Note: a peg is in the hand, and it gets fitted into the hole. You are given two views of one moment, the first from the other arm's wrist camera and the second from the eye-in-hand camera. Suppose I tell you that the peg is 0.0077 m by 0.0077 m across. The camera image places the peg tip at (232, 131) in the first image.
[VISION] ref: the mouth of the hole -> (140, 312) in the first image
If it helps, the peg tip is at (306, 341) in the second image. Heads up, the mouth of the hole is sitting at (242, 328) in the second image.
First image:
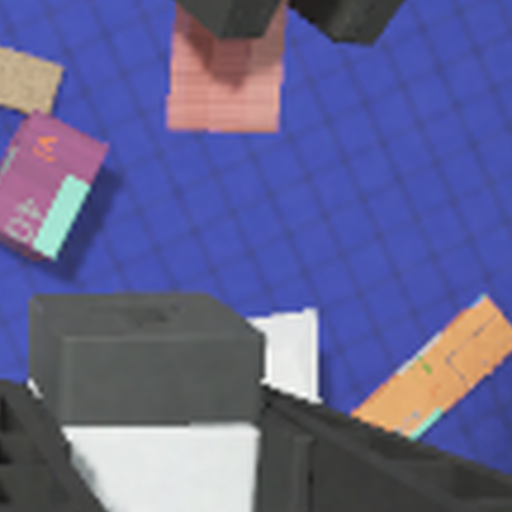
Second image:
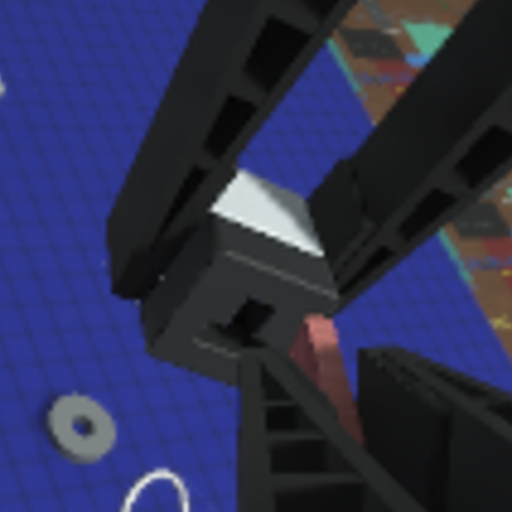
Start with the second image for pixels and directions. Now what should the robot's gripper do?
Swing the peg's tail end 3.0° right, pivoting on its tip. Turn it 15.8° clockwise, as seen from its tail end. Move the peg 7 mm left and 12 mm farther from the camera. Then push it straight in.
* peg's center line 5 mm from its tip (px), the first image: (237, 69)
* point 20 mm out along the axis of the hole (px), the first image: (151, 100)
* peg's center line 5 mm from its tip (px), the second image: (314, 373)
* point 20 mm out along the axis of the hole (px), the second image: (272, 439)
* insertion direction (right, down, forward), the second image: [-0.07, -0.63, 0.77]
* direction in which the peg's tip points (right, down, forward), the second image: [-0.03, -0.66, 0.75]
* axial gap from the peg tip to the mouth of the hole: 18 mm
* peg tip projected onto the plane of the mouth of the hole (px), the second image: (275, 244)
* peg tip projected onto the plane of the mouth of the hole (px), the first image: (217, 344)
